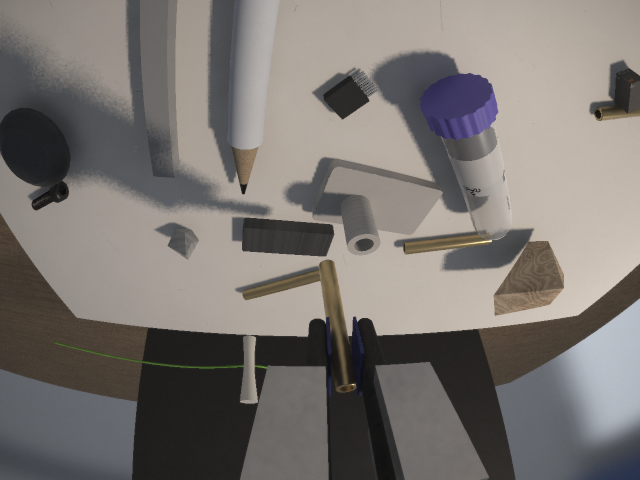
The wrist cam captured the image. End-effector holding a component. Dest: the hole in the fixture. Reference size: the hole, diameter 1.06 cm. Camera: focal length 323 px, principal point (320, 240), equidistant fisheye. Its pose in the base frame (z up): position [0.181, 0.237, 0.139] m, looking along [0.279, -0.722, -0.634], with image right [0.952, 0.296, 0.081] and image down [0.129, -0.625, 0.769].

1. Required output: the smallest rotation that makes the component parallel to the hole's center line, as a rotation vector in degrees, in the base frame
[9, 1, 0]
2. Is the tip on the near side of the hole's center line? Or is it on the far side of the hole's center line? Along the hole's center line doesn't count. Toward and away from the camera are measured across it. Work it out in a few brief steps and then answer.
Tip at (326, 265), hole at (363, 245)
Gap along the axis ≈ 2.9 mm
Pushed straight in, it lands at (326, 261)
Its miss has a component of 9.8 px to the far side
Scale that way ≈ 1.11 px/mm
Offset = 9.8 / 1.11 = 8.8 mm
Answer: far side
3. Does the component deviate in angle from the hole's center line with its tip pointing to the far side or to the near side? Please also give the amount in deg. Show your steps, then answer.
If it were straight, the component would be seen about 55° from end-on
It's seen about 47° from end-on
Its tail end leans 55 - 47 = 8° to the near side, so its tip points to the far side
Answer: 8° to the far side
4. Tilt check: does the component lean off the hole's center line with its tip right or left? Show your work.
Tip at (326, 265)
50 mm back along its center line: (339, 346)
If it were straight, that would be at (336, 353)
The difference has a component of 4.7 px right
At about 2.21 px/mm, that's 4.7 / 2.21 = 2.1 mm
Its tail end leans asin(2.1 / 50) = 2° that way, so its tip points left
Answer: left
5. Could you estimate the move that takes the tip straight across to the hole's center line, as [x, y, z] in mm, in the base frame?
[15.1, 17.3, 0.0]
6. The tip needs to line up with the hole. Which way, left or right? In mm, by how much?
21.2 mm right
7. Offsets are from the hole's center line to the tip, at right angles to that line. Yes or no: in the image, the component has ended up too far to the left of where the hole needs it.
Yes
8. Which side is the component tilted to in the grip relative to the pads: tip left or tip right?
left
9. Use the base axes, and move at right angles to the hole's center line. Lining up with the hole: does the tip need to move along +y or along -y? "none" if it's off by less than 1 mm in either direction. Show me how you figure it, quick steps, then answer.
Move right ≈ 21.2 mm, along [0.90, 0.44, 0.00]
Move to the far side ≈ -8.8 mm, along [0.44, -0.90, 0.00]
y: 21.2 × 0.44 + -8.8 × -0.9 = 17.2 mm
Answer: +y
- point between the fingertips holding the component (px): (340, 336)
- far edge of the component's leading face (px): (328, 270)
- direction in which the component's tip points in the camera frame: [-0.10, -0.66, 0.74]
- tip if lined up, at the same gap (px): (364, 249)
